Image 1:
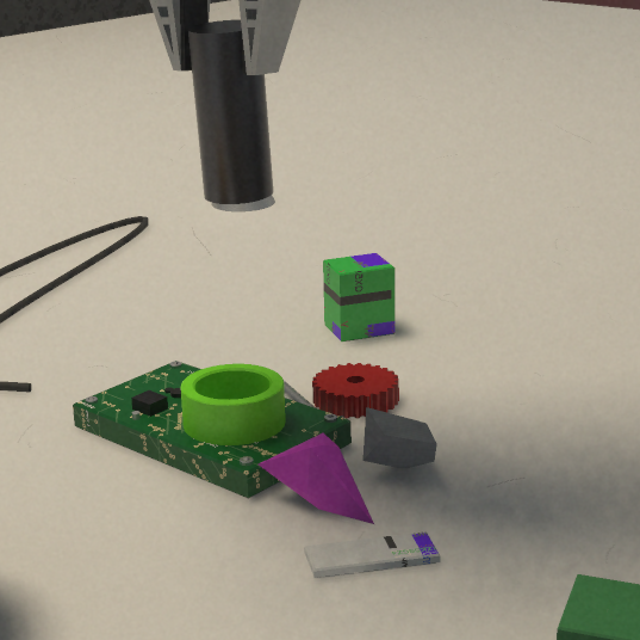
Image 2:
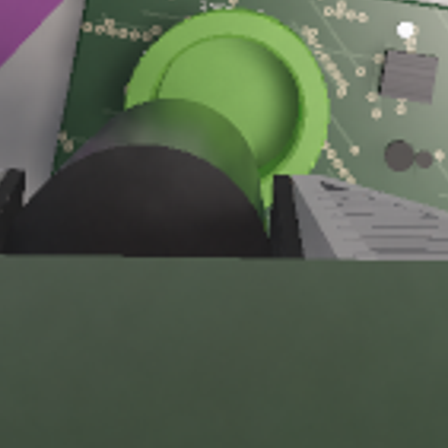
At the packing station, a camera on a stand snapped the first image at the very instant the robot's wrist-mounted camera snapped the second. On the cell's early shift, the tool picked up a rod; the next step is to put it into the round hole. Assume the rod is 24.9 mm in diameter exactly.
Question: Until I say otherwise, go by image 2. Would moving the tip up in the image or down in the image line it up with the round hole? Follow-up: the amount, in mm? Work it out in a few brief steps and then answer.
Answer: Tip at (167, 191), round hole at (227, 113)
Gap along the axis ≈ 74.2 mm
Pushed straight in, it lands at (195, 122)
Its miss has a component of 8.9 px down in the image
Scale that way ≈ 5.29 px/mm
Offset = 8.9 / 5.29 = 1.7 mm
Final answer: Up, 1.7 mm
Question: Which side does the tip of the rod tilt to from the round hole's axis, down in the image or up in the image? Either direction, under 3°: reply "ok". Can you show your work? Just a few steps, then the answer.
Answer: Tip at (167, 191)
30 mm back along its center line: (154, 229)
If it were straight, that would be at (148, 238)
The difference has a component of 9.0 px up in the image
At about 9.09 px/mm, that's 9.0 / 9.09 = 1.0 mm
Its back end leans asin(1.0 / 30) = 2° that way, so its tip points down in the image
Final answer: ok
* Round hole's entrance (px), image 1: (232, 383)
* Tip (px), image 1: (238, 193)
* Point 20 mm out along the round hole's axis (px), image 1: (229, 334)
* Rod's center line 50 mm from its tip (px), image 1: (226, 53)
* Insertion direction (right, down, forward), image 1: [0.04, 0.92, 0.38]
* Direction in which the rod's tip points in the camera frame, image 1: [0.08, 0.92, 0.39]
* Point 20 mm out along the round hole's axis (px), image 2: (224, 126)
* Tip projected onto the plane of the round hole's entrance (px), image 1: (248, 384)
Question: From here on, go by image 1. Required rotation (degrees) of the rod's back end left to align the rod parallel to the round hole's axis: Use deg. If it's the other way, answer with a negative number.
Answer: -2
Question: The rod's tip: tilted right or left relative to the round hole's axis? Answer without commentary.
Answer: Right
